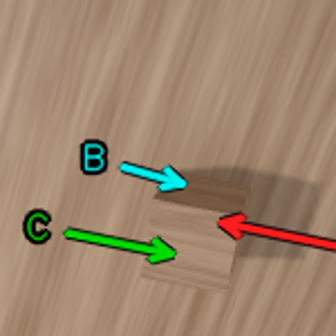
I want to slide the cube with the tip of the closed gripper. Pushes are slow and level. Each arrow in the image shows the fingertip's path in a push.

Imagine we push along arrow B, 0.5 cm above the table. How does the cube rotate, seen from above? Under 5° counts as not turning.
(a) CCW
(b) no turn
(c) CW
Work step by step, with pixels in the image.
The push goes from (123, 167) to (181, 183).
In the image, it goes mostly right.
The center of mass is at (197, 230). Projected to the push's height, it's at (202, 219).
The push's line passes above the center of mass.
Pushing right, above the center of mass, turns it clockwise.
Answer: c
